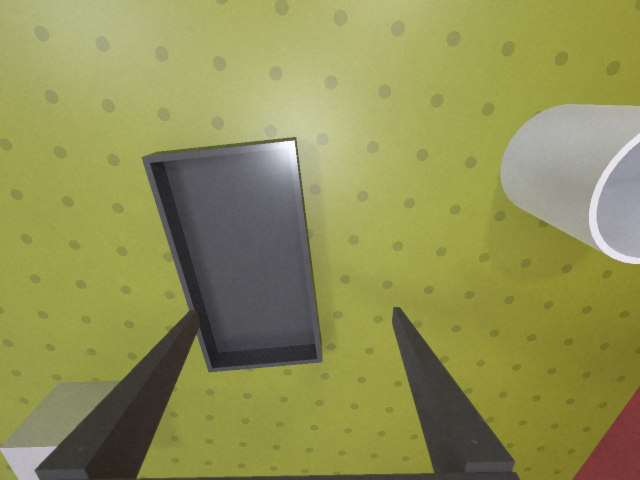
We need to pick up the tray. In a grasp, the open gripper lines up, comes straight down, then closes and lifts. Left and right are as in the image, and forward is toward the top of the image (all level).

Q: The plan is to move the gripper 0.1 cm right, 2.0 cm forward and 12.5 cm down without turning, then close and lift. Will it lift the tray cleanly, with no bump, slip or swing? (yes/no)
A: no

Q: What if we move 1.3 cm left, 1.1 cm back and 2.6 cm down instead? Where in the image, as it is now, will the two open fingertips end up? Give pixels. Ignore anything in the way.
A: [193, 304] and [356, 302]

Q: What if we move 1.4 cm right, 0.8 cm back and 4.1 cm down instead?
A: [247, 285] and [399, 283]

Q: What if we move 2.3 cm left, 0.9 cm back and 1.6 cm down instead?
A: [165, 312] and [339, 310]

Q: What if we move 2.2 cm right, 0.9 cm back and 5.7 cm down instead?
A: [263, 273] and [405, 271]

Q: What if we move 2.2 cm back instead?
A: [205, 354] and [388, 351]

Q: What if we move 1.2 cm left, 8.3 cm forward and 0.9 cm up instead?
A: [118, 130] and [384, 129]

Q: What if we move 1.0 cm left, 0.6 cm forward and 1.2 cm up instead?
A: [162, 322] and [375, 319]

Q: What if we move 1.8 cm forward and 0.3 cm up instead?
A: [190, 288] and [397, 285]
